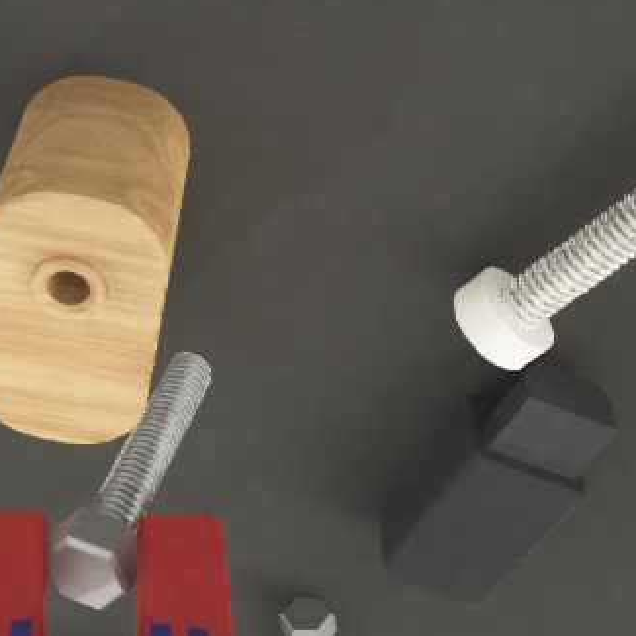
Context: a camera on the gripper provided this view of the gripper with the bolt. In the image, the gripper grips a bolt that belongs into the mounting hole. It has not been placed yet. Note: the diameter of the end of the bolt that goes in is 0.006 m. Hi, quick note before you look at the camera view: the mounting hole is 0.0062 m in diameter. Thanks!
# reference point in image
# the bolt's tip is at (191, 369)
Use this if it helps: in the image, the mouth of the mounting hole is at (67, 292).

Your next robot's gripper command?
Swing the bolt's back end 12 degrees to the right and 4 degrees further from the camera, pivoting on its leading end. Shift the bolt 19 mm to the left and 2 mm nearer to the camera. Then push it straight in.
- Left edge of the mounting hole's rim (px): (45, 288)
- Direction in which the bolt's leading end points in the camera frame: [0.37, -0.51, 0.78]
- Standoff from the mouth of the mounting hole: 8 mm
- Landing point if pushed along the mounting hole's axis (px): (197, 330)
